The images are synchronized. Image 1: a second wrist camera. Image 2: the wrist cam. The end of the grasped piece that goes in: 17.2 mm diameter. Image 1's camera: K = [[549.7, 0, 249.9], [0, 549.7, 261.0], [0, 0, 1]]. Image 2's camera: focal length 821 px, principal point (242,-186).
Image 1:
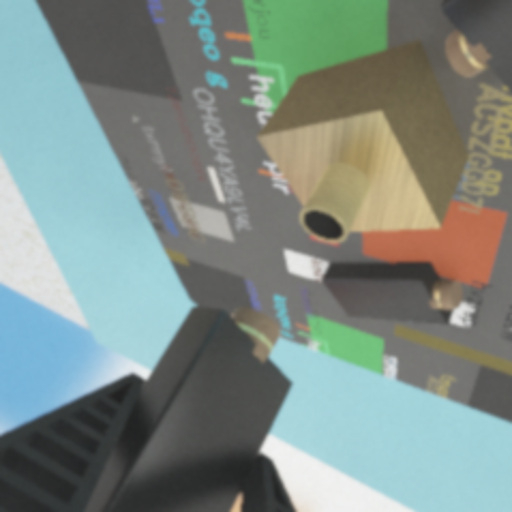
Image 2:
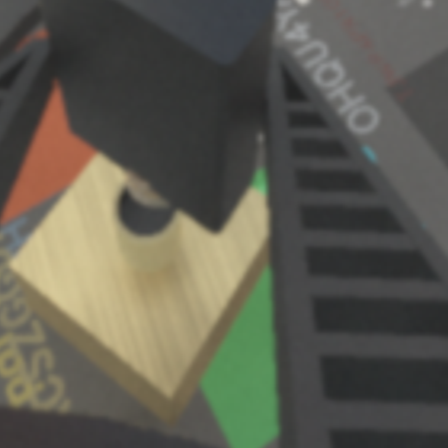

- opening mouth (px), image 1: (323,225)
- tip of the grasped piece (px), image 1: (258,321)
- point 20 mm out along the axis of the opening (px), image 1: (302,264)
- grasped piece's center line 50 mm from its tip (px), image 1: (180,462)
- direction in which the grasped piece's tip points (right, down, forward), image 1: [0.45, -0.76, 0.46]
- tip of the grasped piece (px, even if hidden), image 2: (161,170)
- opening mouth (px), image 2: (147,204)
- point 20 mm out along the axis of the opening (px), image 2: (144,176)
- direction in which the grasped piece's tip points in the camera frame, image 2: [-0.04, 0.72, 0.70]
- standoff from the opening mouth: 54.7 mm
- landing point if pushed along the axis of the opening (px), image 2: (166,251)
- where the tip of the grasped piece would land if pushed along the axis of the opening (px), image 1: (323,202)
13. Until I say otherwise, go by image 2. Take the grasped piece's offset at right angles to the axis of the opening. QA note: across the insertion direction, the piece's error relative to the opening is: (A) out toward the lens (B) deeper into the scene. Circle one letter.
A
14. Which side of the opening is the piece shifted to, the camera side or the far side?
The camera side, 13.3 mm.
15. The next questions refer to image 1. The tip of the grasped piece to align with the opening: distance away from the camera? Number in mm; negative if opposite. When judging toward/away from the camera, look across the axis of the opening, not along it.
+13.4
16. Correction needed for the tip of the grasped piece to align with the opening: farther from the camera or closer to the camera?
farther
